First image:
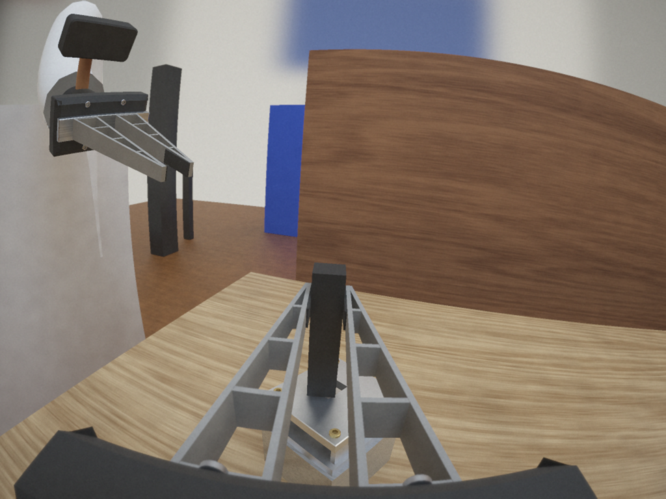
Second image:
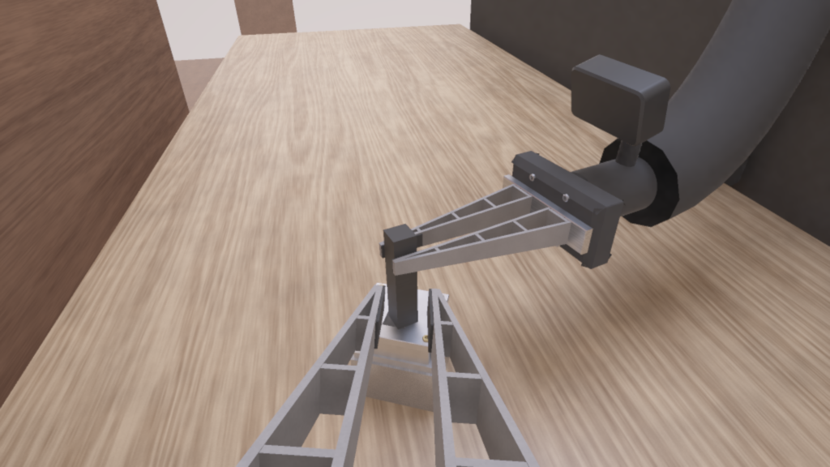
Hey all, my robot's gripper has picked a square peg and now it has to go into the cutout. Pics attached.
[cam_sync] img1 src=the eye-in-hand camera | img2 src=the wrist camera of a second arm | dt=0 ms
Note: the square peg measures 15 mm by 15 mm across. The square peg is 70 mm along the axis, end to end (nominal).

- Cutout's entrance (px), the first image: (327, 386)
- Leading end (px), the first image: (321, 388)
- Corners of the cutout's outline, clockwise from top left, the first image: (307, 385), (327, 374), (347, 386), (328, 399)
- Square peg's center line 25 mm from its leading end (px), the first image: (324, 351)
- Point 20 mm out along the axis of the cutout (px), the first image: (330, 357)
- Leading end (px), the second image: (403, 318)
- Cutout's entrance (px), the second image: (396, 318)
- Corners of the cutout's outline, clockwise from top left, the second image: (389, 308), (410, 312), (404, 328), (381, 324)
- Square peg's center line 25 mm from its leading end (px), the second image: (402, 290)
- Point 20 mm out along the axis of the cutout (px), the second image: (395, 296)
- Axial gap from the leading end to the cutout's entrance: 1.3 mm
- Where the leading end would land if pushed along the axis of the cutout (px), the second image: (403, 320)
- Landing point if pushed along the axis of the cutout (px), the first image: (321, 389)
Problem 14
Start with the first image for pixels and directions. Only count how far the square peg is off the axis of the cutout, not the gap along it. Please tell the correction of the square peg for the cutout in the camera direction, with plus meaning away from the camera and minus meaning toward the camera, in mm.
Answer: +3.6 mm
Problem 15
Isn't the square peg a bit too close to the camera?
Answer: Yes
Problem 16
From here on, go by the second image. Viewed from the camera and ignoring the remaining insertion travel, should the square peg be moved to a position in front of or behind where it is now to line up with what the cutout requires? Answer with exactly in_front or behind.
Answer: behind
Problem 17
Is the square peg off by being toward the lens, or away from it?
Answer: Toward the lens, 1.8 mm.
